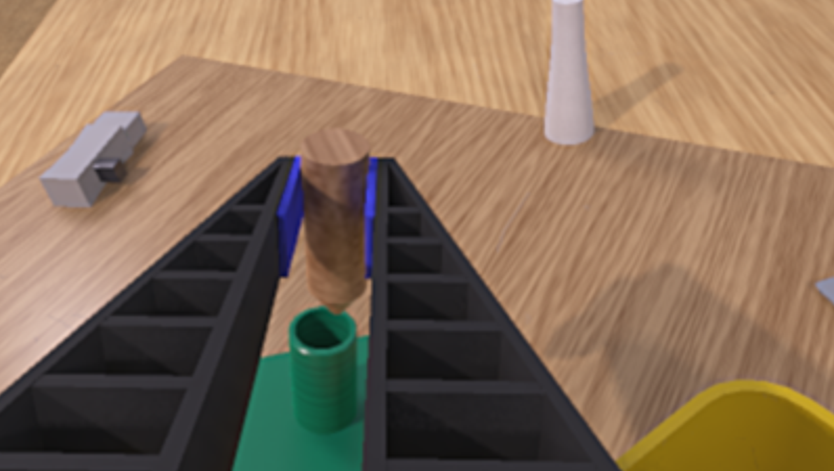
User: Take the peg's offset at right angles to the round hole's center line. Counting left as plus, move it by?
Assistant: 3.6 mm
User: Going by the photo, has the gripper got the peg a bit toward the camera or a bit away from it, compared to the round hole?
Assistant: A bit toward the camera, 5.0 mm.
